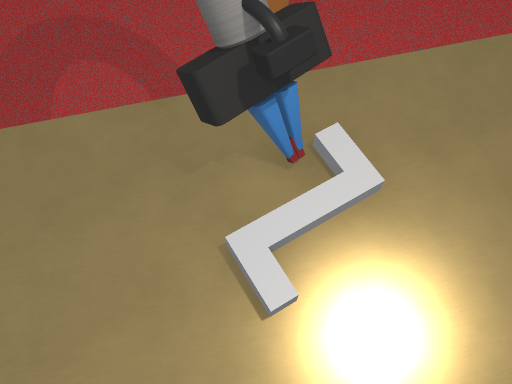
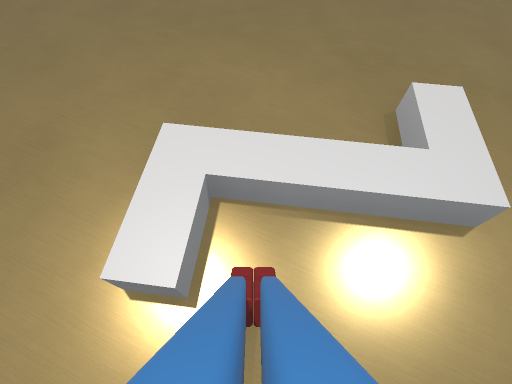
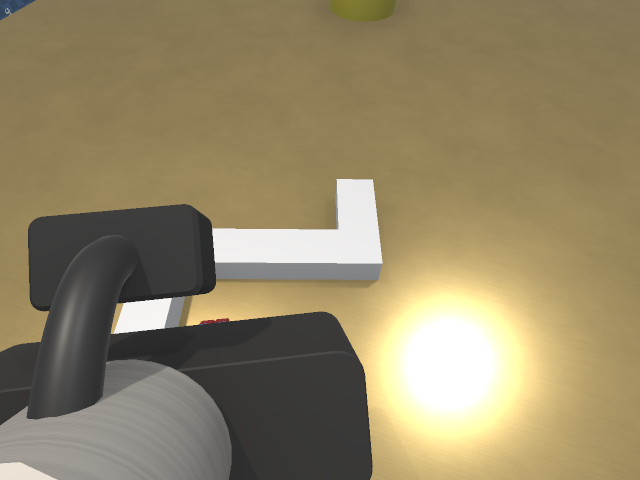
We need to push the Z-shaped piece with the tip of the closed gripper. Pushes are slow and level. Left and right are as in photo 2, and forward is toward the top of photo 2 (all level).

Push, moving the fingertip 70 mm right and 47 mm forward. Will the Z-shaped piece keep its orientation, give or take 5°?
No.

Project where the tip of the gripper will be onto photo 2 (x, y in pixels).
[388, 185]

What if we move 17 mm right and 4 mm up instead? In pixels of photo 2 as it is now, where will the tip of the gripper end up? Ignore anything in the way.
[295, 276]

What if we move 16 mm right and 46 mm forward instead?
[285, 187]

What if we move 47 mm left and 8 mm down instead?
[149, 282]
